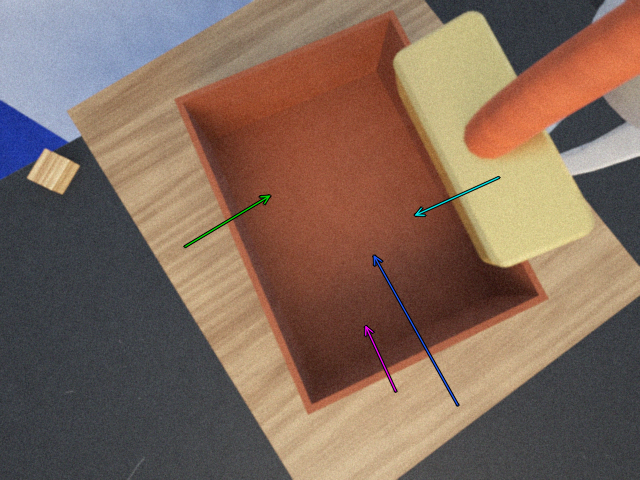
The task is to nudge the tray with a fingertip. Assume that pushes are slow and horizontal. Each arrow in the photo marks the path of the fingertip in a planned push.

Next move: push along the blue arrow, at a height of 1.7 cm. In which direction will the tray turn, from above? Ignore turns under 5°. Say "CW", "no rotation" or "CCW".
no rotation
